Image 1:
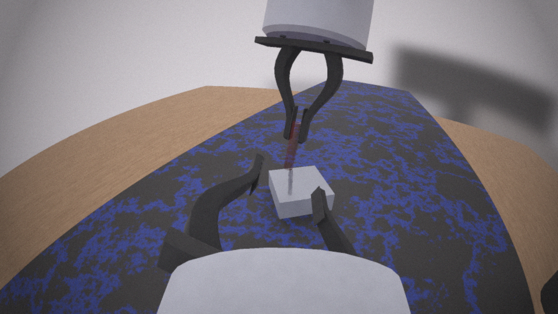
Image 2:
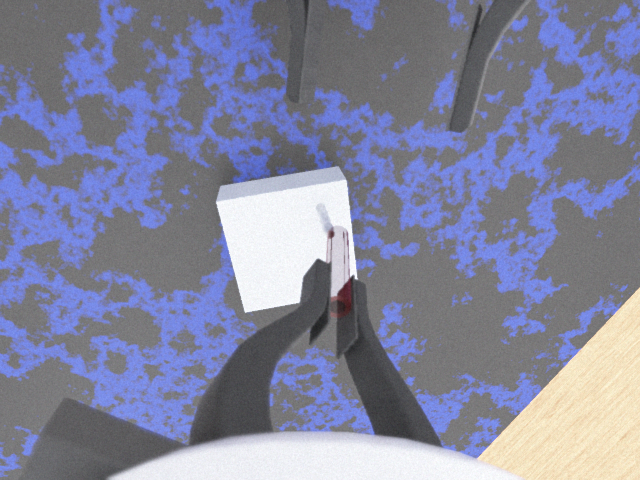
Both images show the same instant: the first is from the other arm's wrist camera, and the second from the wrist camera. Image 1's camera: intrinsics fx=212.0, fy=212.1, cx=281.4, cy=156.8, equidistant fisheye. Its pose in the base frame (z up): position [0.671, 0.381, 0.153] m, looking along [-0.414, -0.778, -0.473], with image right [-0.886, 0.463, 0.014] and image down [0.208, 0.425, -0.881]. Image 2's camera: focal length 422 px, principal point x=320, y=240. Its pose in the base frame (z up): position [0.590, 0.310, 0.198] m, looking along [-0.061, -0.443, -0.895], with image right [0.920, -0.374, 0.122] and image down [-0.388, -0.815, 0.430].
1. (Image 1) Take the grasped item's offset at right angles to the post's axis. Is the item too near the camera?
Yes
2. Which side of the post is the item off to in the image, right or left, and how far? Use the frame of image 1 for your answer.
Left, 2.7 mm
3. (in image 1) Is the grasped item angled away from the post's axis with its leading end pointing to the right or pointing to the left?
left
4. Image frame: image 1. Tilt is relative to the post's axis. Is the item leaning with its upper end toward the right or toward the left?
Its upper end is leaning toward the right.
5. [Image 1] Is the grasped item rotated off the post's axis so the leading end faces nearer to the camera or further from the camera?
nearer
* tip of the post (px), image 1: x=290, y=169
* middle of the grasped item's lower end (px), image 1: x=288, y=168
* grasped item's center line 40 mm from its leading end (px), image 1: x=296, y=126
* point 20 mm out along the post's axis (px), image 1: x=291, y=149
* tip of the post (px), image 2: x=330, y=234
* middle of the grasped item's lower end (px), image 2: x=337, y=234
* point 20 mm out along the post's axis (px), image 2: x=338, y=259
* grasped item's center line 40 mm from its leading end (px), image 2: x=337, y=299
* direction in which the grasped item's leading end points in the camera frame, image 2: [0.04, -0.50, 0.86]
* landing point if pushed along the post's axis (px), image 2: x=337, y=232
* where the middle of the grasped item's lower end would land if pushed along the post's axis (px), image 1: x=288, y=169
